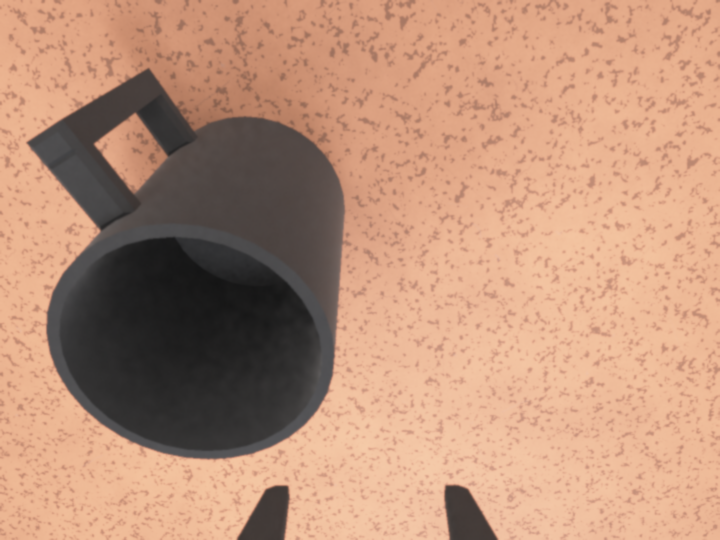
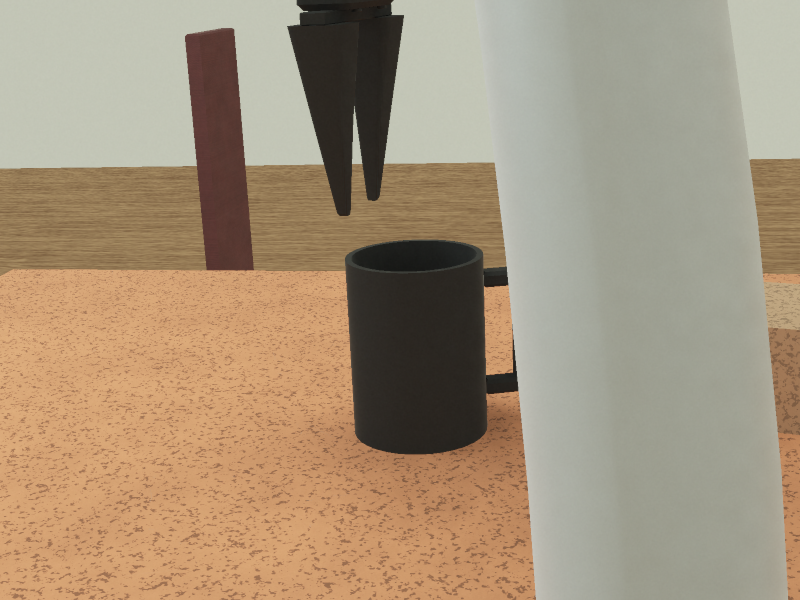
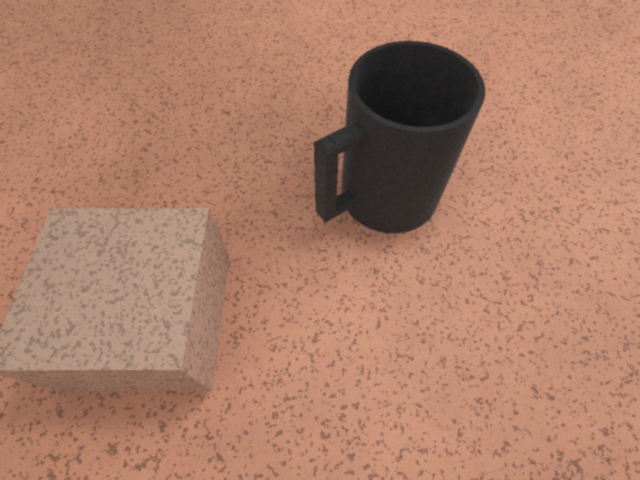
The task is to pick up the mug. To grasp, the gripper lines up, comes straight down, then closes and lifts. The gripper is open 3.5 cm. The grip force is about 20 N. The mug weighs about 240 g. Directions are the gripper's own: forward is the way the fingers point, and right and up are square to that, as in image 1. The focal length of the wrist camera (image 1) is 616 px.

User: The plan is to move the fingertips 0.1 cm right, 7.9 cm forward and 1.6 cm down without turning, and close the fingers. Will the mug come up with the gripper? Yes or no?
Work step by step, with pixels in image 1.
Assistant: Open fingertips: [317, 348] and [417, 347]
Their height above the table: 6.1 cm
Way in: a finger hits the mug at [303, 426].
Answer: No
